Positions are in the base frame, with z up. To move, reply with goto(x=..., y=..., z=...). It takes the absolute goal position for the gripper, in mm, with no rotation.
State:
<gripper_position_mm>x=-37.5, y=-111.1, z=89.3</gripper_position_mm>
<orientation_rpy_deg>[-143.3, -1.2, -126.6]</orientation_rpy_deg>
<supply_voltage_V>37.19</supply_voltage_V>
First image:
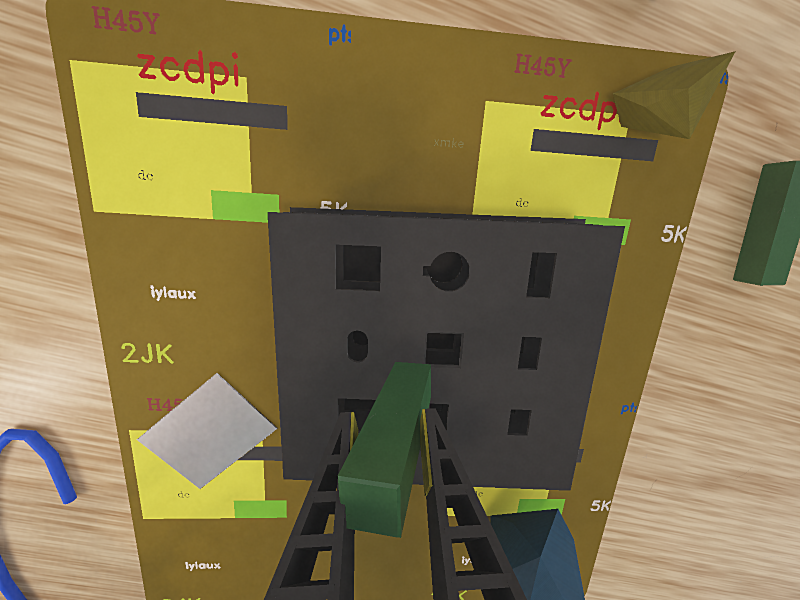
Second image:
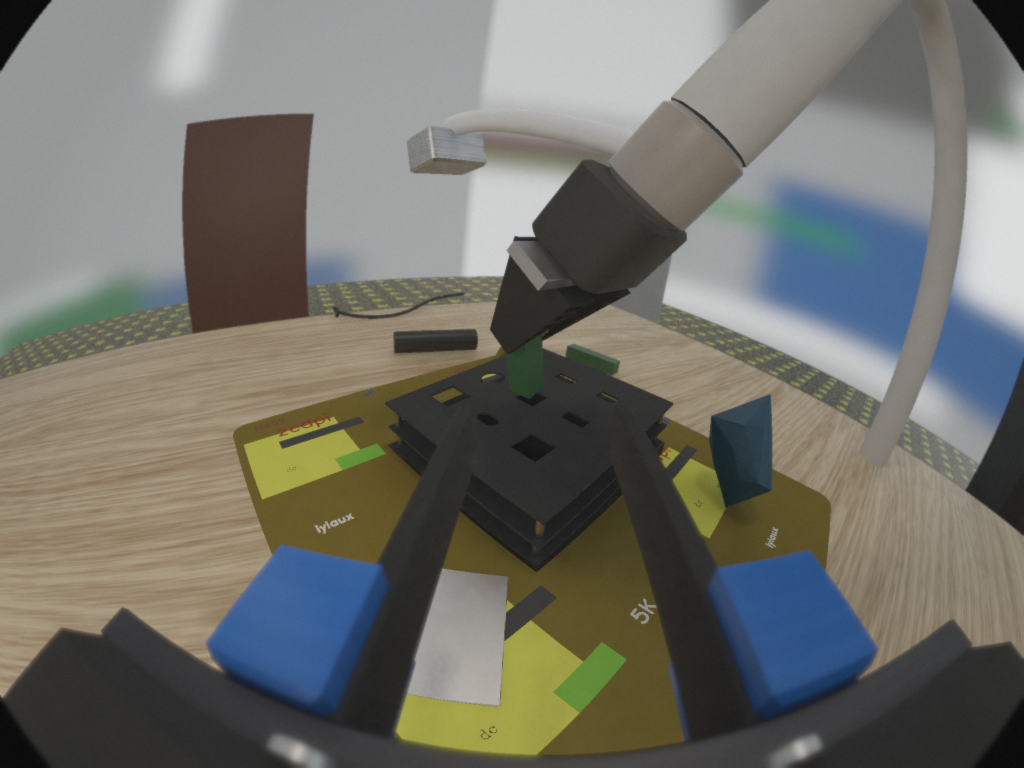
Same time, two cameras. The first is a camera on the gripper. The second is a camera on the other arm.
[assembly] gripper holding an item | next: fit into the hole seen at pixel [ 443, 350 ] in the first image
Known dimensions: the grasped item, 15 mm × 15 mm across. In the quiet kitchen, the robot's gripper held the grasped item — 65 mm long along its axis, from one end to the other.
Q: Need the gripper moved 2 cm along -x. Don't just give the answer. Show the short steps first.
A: Now at x=-37.5, y=-111.1, z=89.3
Move by x=-20.0, y=0.0, z=0.0
x: -37.5 - 20.0 = -57.5
y: -111.1 + 0.0 = -111.1
z: 89.3 + 0.0 = 89.3
Answer: goto(x=-57.5, y=-111.1, z=89.3)
